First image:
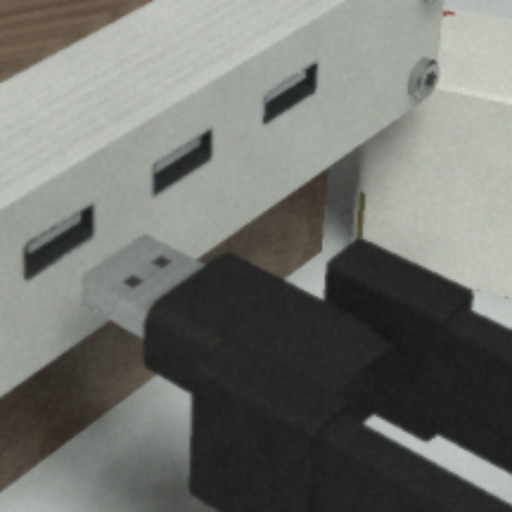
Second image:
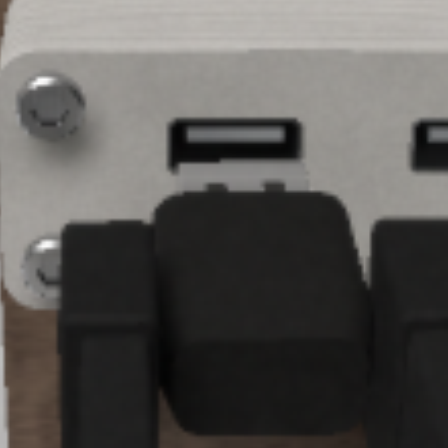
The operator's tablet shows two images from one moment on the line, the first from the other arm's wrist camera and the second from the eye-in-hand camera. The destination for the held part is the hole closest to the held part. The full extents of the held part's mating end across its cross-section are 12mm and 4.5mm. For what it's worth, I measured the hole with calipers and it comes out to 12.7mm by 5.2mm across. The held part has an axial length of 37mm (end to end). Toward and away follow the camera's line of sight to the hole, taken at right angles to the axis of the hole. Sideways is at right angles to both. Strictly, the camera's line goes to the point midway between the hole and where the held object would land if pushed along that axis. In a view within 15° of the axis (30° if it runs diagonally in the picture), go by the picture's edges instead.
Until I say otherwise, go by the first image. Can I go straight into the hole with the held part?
Yes. It's lined up and straight, so guide it straight in.
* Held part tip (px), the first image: (112,267)
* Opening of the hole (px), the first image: (60,240)
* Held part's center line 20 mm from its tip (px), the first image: (239,337)
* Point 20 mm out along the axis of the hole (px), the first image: (180,306)
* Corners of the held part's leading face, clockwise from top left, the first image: (79,274), (144,231), (143,260), (80,304)
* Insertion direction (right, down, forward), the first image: [-0.73, -0.33, 0.60]
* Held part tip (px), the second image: (240,182)
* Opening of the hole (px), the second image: (234,146)
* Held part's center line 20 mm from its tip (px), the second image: (255,283)
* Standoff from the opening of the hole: 0.0090 m
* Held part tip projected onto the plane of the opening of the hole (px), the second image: (235,143)
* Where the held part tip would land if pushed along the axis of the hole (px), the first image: (60,238)
